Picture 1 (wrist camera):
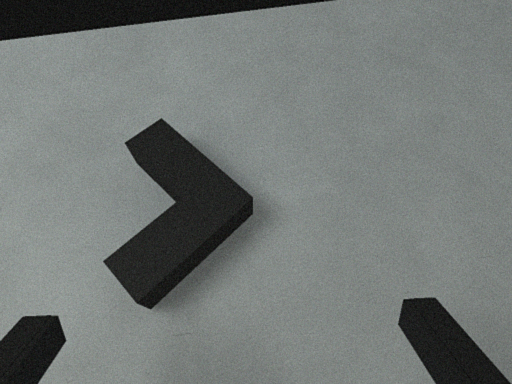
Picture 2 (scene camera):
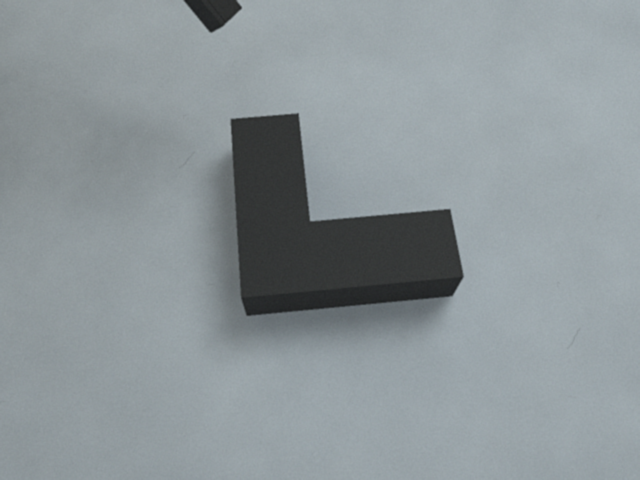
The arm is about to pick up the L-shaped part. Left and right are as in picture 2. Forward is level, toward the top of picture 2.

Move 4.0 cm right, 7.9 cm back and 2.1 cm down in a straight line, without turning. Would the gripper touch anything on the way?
No
